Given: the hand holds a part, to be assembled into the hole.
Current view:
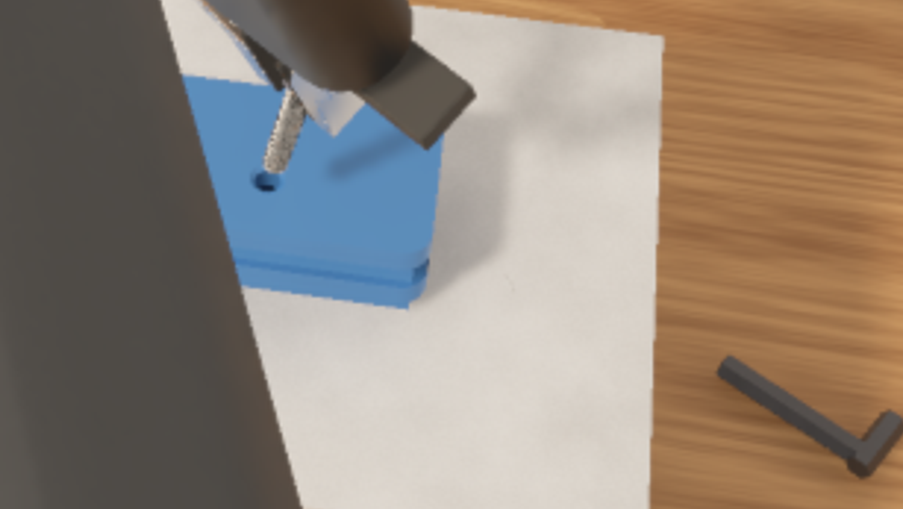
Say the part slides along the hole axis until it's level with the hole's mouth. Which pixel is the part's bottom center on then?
(272, 214)
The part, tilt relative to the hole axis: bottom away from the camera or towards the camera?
Away
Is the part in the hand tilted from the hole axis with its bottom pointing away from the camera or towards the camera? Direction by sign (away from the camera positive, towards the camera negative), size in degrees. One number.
7
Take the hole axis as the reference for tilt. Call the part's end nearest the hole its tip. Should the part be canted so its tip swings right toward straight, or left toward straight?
Right
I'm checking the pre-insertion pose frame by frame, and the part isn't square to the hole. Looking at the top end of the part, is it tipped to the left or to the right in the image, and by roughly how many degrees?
To the right, about 9°
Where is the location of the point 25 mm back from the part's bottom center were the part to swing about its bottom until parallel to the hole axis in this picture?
(278, 93)
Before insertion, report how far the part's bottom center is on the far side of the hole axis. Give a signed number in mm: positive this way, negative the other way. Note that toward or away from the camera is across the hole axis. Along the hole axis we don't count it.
-11
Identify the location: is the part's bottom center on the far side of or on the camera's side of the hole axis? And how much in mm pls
Camera's side, 11 mm
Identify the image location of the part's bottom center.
(275, 163)
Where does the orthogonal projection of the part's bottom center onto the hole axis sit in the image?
(270, 126)
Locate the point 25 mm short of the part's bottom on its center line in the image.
(295, 106)
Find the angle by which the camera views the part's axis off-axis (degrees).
32 degrees
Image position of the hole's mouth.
(267, 178)
